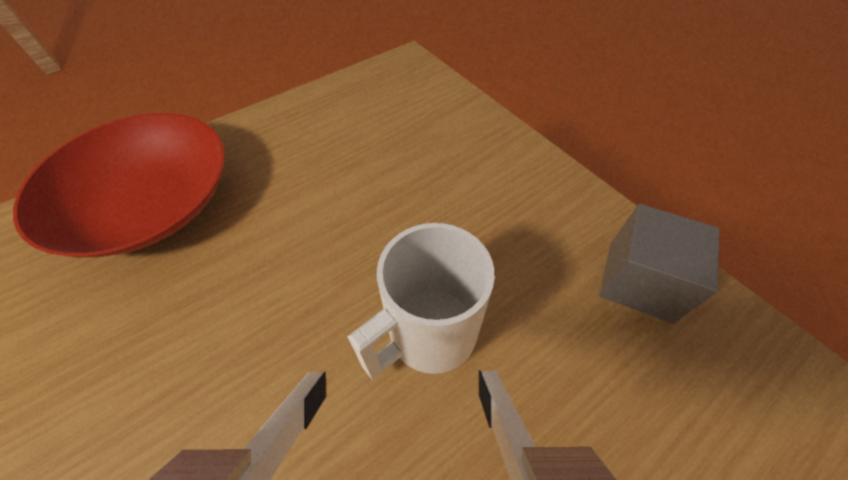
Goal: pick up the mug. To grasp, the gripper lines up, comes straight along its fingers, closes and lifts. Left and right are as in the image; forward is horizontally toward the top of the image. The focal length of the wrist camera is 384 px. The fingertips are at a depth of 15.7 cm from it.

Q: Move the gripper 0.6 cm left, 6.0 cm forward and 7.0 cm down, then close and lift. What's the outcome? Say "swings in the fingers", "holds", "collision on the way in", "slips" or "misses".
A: collision on the way in

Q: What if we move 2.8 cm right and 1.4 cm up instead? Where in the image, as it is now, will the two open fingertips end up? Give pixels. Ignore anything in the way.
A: (393, 374) and (557, 373)

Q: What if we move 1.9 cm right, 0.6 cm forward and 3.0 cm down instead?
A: (380, 386) and (509, 385)
